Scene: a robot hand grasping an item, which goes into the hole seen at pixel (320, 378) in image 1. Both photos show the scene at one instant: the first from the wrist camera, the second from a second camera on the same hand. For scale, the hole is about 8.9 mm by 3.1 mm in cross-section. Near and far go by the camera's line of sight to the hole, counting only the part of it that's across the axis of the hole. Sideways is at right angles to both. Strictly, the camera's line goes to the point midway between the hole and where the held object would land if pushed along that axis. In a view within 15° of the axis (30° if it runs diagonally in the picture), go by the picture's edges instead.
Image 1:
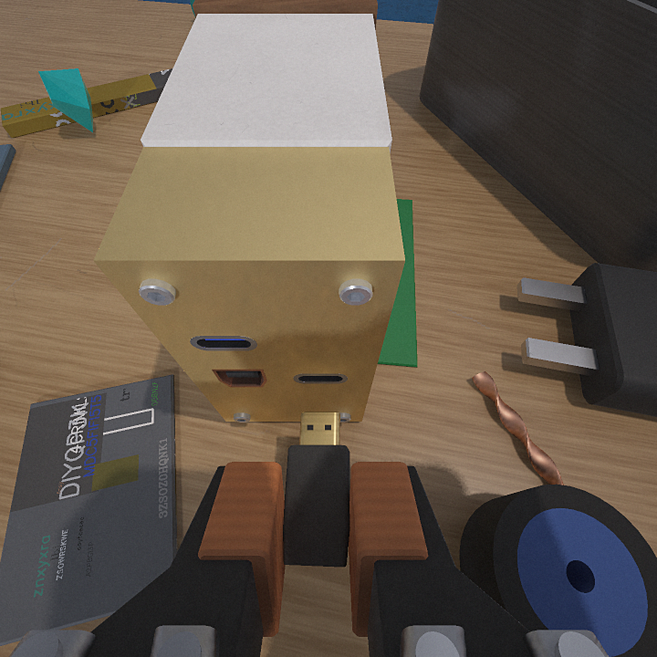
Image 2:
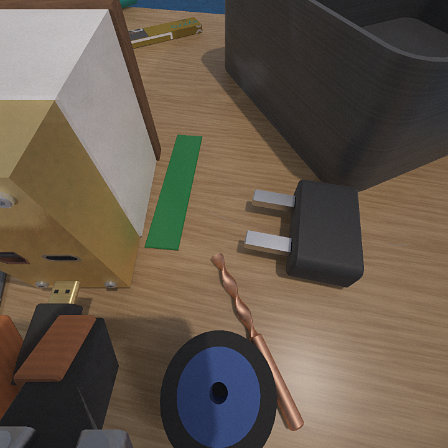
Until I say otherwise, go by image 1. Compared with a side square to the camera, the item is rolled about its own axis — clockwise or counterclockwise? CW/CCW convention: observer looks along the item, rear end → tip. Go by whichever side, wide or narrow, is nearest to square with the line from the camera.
counterclockwise
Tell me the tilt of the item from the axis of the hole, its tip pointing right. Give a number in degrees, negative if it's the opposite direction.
+1
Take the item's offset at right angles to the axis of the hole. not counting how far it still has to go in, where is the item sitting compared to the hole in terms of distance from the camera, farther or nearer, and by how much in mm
farther, 6.7 mm
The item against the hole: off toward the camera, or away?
away
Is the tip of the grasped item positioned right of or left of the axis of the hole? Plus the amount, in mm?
right, 0.1 mm
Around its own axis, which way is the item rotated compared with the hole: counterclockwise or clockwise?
counterclockwise
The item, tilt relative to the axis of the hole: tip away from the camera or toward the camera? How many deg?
toward, 3°
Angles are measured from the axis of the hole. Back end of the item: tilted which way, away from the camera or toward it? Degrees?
Away from the camera, 3°
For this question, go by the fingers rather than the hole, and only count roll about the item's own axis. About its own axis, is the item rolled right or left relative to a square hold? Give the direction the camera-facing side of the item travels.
left
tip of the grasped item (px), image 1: (320, 412)
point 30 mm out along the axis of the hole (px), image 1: (318, 554)
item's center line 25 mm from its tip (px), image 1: (315, 552)
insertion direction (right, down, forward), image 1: [0.00, -0.86, 0.52]
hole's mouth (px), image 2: (61, 258)
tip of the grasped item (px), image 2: (68, 281)
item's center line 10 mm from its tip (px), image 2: (57, 315)
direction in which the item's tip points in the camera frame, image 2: [0.02, -0.88, 0.47]
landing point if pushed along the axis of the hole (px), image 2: (73, 266)
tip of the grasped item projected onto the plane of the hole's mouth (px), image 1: (320, 390)
